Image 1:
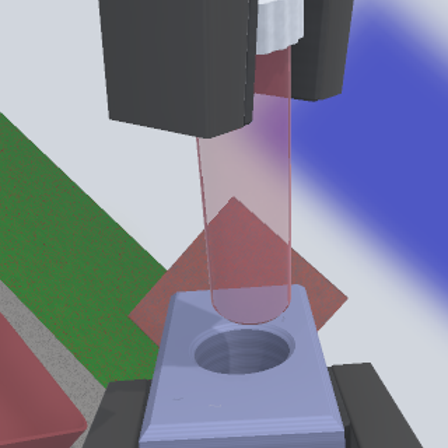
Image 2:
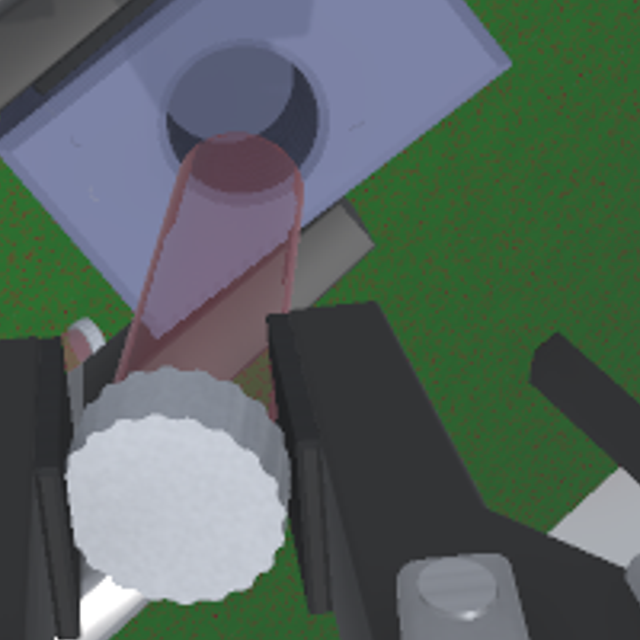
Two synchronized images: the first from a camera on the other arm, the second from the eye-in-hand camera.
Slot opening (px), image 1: (241,345)
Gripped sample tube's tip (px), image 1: (251,300)
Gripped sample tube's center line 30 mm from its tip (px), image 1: (243,146)
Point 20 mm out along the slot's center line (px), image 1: (233,245)
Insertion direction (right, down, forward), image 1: [0.08, 0.95, 0.31]
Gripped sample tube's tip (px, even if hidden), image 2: (240,186)
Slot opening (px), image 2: (243,123)
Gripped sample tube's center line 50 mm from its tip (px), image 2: (175,488)
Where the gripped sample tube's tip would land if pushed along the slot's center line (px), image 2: (231,158)
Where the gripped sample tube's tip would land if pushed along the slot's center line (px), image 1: (254,355)

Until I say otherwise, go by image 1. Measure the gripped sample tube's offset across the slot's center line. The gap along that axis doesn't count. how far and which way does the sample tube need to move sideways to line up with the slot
2.4 mm left

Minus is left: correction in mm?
-2.4 mm

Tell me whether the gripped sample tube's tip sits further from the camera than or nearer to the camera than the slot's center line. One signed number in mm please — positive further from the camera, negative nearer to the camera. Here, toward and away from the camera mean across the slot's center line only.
-3.7

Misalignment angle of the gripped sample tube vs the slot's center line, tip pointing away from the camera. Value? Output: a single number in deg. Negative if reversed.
15

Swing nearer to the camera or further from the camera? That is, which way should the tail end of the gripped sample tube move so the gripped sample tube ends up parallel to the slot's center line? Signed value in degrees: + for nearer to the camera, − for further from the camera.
-15

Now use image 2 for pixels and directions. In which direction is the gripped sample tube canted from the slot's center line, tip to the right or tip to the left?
Right

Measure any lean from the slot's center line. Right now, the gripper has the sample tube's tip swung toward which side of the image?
Right
